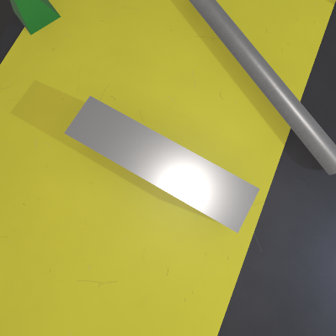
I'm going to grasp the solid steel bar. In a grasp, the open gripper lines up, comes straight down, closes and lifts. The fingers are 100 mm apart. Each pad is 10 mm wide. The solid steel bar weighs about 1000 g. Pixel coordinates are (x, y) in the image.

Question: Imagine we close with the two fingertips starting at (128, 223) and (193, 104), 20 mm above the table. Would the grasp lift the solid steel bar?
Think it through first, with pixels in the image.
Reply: Way in: clear.
The fingers overlap it by 9 mm from their tips.
Width at the pads: 32 mm
Once gripped, the pads press on it head-on.
Weight: about 1000 g
Center of mass: (162, 163), 1 mm horizontally from the middle of where it's gripped
The pads can hold that.
Answer: Yes.
